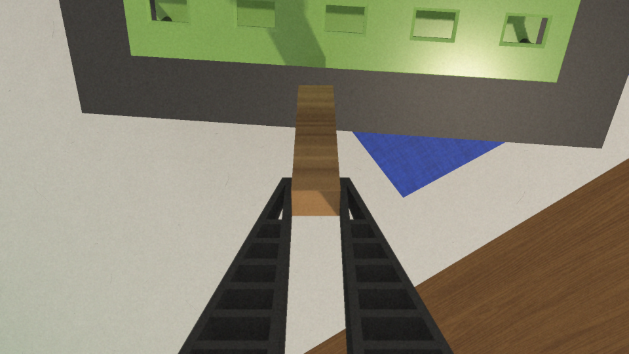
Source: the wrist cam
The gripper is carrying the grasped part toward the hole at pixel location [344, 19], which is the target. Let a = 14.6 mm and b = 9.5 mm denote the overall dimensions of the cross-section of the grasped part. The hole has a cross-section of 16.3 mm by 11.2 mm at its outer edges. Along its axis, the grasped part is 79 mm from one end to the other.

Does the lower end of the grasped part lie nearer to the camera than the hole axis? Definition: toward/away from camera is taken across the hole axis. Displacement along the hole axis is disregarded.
No

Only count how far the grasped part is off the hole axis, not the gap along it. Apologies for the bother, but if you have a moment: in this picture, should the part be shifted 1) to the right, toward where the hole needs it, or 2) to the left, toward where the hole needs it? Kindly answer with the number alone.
1

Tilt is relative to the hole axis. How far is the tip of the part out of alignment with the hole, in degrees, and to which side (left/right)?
4 degrees, left

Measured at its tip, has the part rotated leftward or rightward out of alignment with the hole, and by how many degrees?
Leftward, 4°

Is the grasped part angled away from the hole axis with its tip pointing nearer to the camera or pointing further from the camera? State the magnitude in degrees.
1° nearer

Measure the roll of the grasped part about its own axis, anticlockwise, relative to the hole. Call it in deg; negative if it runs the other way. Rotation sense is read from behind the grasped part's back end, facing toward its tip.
2
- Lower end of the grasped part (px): (315, 95)
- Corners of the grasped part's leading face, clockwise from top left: (298, 85), (333, 85), (332, 105), (298, 105)
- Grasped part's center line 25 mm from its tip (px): (315, 121)
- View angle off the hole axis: 15°
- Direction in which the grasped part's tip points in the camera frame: [0.00, -0.53, 0.85]
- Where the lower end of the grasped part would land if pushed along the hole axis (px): (318, 81)
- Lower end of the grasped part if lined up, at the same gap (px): (343, 30)
